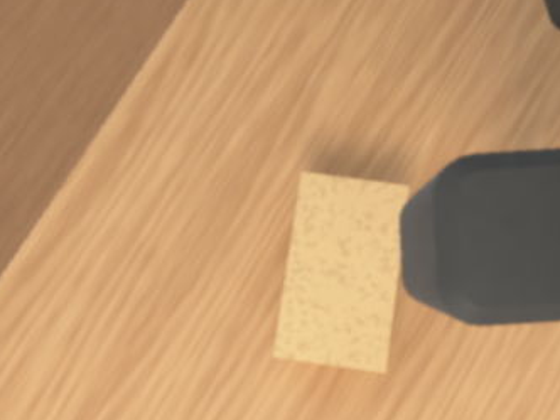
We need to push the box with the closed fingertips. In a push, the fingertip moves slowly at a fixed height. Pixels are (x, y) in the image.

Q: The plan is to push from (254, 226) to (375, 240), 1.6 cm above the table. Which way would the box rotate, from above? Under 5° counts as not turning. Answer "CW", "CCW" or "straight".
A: CW
